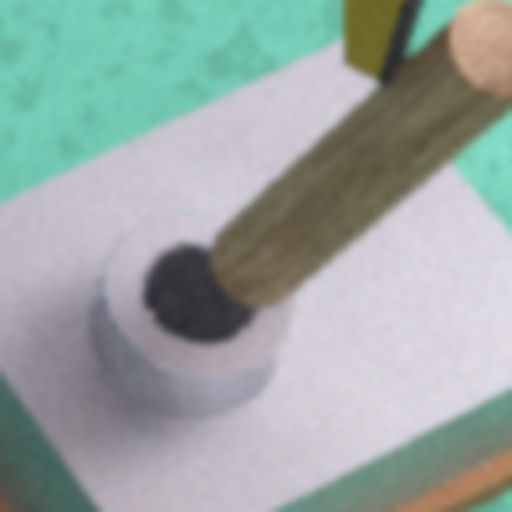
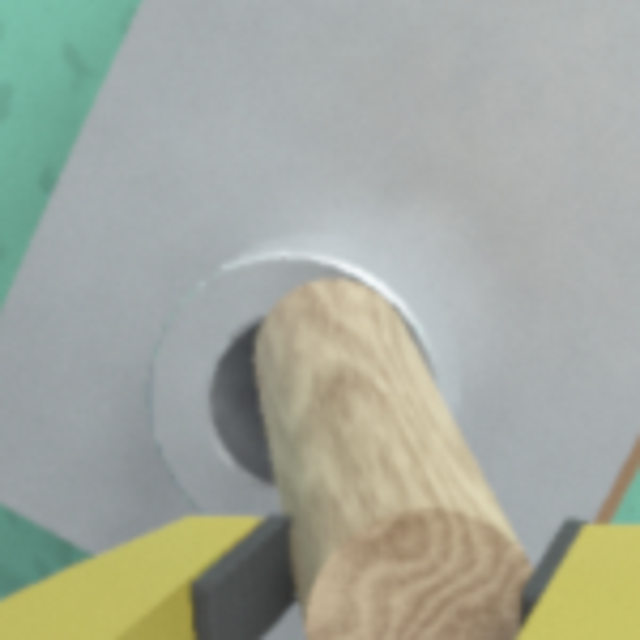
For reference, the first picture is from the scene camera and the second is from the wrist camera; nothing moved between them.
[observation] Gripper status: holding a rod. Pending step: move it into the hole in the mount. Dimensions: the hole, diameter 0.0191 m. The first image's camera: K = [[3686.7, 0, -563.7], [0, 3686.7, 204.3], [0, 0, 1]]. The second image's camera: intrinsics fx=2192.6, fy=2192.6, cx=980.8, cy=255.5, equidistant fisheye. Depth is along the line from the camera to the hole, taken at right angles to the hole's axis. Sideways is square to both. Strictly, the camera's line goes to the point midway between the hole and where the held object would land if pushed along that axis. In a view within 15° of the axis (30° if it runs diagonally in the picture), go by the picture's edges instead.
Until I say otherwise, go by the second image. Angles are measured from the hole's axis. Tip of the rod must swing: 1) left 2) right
2

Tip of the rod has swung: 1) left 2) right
1

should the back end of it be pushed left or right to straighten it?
left

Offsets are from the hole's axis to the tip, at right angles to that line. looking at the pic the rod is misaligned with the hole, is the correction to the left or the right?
to the left

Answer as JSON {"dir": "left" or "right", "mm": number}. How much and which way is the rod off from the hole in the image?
{"dir": "right", "mm": 5.9}

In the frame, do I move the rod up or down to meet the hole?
down

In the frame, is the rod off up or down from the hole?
up

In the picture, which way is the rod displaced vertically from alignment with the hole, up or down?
Up
